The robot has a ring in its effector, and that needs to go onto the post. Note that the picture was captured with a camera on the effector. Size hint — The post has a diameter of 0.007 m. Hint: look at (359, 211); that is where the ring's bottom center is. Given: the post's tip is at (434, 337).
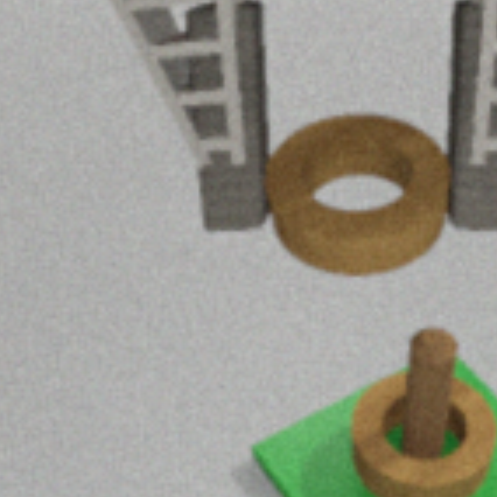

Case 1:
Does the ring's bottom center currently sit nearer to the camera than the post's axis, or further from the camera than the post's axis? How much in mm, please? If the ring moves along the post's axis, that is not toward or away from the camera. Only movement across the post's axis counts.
10.7 mm further
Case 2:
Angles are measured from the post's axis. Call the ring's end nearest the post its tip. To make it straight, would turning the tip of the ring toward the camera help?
Yes
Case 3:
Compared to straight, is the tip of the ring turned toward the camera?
No
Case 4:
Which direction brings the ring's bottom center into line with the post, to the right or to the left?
Right
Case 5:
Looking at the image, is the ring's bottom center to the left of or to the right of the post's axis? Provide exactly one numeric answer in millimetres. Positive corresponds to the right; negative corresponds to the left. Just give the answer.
-11.3
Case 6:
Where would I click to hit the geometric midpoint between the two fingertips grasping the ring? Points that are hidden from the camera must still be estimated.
(358, 213)
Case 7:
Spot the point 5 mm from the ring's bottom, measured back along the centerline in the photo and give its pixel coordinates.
(357, 187)
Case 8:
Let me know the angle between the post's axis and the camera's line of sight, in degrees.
44
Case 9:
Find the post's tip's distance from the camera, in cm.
11.6 cm
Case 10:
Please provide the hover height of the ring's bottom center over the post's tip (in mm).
13.7
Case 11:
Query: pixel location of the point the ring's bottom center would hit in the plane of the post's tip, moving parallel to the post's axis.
(359, 281)
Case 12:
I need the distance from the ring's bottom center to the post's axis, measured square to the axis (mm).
15.6
